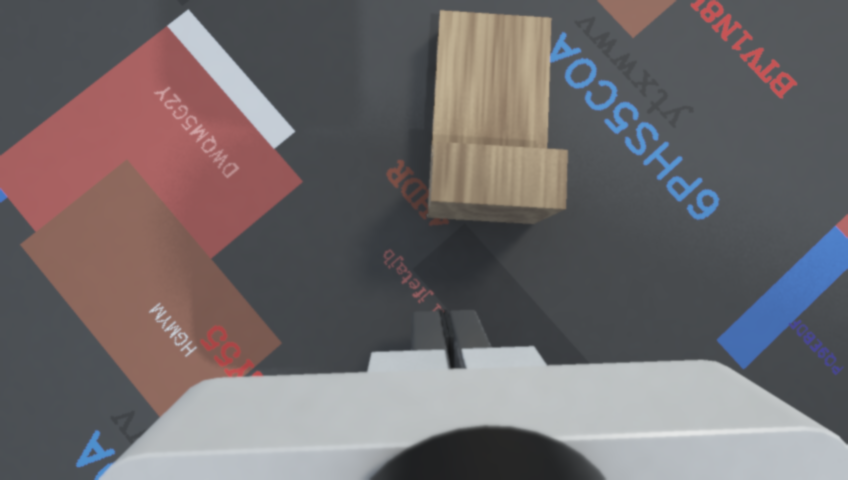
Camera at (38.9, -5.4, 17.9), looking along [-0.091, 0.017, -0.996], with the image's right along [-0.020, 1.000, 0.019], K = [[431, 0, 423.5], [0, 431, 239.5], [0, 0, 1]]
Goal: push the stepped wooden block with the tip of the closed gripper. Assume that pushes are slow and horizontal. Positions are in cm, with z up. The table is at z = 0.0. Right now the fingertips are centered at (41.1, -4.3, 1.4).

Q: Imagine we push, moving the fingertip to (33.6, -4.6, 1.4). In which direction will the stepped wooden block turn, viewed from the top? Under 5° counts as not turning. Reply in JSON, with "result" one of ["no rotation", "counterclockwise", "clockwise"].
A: {"result": "clockwise"}
